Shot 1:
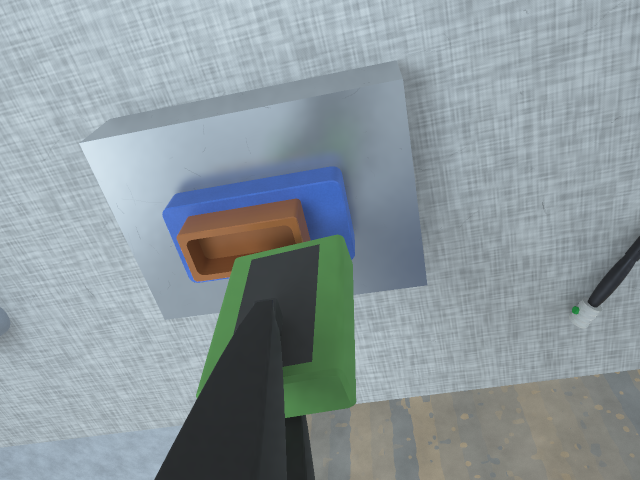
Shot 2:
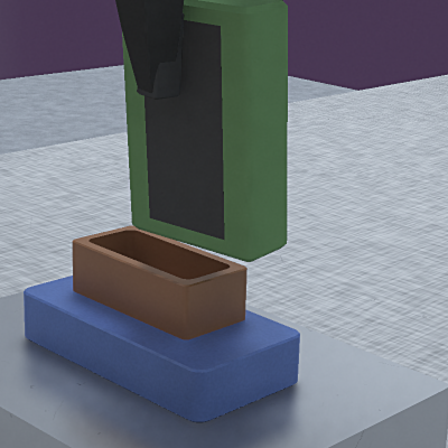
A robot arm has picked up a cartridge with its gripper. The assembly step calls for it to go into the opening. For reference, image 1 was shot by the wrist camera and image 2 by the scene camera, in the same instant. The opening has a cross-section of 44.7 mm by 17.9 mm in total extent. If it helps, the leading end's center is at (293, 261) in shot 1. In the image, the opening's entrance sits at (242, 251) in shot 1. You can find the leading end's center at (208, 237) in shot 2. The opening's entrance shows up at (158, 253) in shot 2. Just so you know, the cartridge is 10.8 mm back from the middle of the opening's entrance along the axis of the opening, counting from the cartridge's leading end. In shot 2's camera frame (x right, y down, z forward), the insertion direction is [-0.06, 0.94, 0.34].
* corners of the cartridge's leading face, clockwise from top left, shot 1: (237, 258), (339, 234), (349, 264), (251, 285)
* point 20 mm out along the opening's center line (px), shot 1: (233, 280)
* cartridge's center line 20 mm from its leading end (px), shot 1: (289, 295)
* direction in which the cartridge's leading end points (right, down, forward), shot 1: [0.04, -0.59, 0.81]
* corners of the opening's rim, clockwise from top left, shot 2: (84, 240), (132, 228), (234, 266), (187, 280)
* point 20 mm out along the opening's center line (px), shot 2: (158, 186)
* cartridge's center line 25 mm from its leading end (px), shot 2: (206, 149)
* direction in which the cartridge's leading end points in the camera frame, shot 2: [-0.02, 0.92, 0.39]
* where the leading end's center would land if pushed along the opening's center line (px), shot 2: (207, 274)
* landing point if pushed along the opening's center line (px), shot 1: (296, 246)

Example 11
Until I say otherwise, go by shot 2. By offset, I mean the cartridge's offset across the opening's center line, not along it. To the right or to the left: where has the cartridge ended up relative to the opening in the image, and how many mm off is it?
To the right, 13.9 mm

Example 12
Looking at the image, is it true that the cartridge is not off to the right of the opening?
No

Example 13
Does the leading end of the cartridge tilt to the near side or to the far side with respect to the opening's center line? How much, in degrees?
2° to the far side

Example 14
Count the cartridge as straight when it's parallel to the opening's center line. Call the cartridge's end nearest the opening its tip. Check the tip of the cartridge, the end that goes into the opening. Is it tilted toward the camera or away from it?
Away from it

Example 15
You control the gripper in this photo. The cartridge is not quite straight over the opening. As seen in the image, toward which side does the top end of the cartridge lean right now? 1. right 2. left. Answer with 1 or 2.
2

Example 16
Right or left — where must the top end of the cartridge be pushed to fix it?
It must be pushed to the right.

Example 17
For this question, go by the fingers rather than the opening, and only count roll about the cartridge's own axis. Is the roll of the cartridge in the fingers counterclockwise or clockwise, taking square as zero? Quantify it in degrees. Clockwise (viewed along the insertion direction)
5° counterclockwise

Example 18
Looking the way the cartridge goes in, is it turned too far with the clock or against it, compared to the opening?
Against it

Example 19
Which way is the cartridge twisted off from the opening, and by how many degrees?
Counterclockwise, 5°

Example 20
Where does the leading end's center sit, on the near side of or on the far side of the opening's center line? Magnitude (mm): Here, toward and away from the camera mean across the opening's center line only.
17.4 mm to the near side
